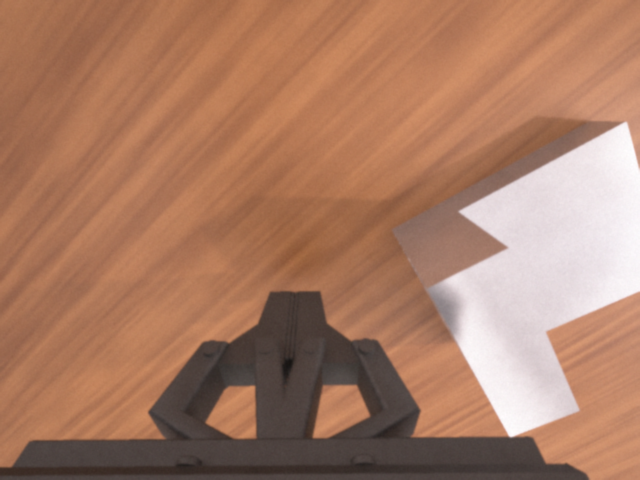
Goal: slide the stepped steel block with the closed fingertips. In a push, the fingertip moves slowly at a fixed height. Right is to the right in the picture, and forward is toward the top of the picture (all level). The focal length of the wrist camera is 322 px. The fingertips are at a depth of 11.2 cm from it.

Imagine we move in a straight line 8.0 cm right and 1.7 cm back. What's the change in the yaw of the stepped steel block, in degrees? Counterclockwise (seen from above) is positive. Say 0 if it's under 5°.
37

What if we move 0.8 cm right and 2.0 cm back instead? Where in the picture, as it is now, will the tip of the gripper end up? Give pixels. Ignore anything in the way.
(317, 349)
